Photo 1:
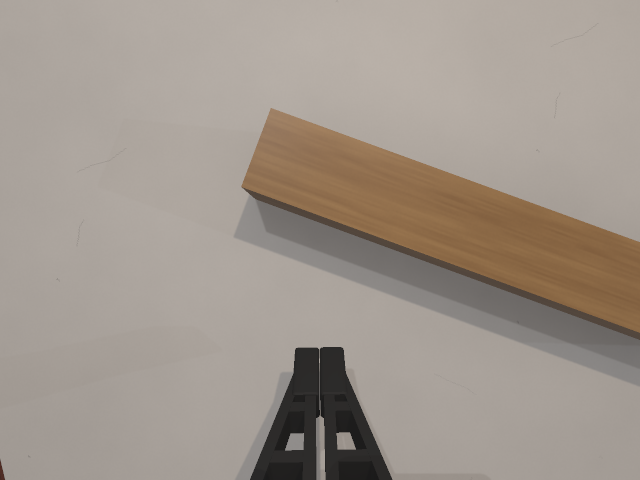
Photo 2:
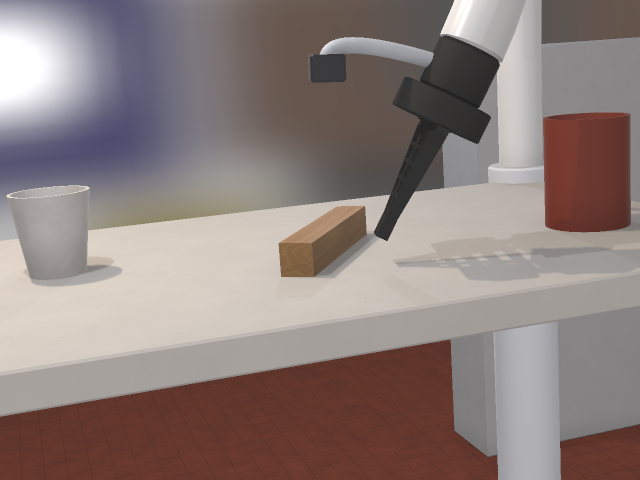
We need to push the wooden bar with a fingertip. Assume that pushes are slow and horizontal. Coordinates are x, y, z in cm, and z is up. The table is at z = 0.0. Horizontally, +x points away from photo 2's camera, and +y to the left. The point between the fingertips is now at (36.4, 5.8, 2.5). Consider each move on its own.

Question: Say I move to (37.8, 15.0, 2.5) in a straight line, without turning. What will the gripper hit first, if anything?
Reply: The wooden bar

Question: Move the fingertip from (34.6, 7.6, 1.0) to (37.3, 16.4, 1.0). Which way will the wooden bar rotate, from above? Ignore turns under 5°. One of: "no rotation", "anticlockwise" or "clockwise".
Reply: clockwise

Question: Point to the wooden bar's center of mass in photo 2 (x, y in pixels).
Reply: (326, 238)

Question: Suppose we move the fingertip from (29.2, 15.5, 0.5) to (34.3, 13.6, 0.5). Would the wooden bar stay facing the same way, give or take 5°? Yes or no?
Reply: Yes

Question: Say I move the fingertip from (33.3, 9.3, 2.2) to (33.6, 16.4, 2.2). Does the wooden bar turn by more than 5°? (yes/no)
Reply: yes

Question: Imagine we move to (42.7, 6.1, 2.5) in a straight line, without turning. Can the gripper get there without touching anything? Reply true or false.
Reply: true

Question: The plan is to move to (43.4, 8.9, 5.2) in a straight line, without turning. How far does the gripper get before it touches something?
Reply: All the way

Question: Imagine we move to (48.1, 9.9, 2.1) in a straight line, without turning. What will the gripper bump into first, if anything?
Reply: The wooden bar

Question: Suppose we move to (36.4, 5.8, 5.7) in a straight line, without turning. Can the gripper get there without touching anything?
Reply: Yes.
